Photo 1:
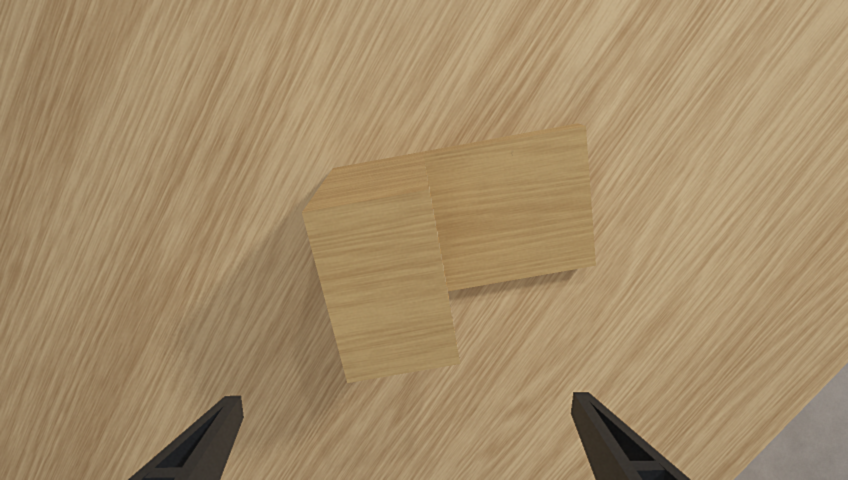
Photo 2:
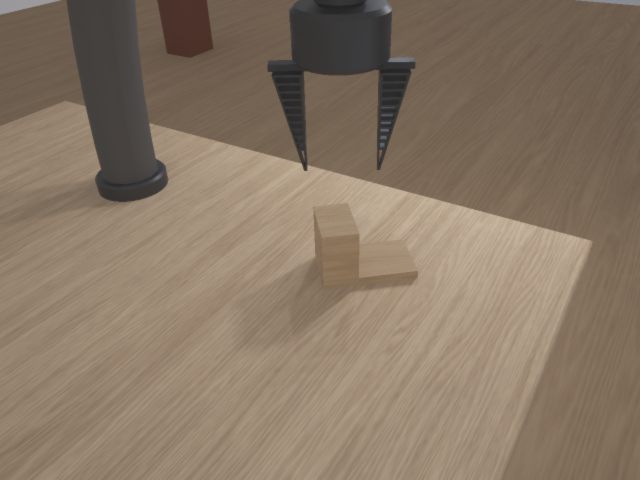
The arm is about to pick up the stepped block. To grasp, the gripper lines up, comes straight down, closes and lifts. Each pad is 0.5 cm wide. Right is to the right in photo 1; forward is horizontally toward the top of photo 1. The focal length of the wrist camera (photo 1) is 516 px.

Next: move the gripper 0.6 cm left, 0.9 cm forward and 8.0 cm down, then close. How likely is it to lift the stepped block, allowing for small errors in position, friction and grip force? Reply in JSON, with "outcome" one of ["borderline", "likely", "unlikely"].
{"outcome": "likely"}
